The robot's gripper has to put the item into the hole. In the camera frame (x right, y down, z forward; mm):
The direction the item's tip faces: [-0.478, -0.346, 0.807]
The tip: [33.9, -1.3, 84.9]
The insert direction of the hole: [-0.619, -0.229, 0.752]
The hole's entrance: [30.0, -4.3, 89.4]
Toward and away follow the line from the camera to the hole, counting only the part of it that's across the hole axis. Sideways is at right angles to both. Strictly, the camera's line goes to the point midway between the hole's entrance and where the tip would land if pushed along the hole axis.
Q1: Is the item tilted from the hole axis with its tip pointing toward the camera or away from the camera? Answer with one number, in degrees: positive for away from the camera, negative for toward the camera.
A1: 8
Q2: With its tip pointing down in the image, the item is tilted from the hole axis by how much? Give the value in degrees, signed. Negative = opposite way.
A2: -8
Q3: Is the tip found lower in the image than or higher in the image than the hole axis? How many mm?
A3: lower, 2 mm
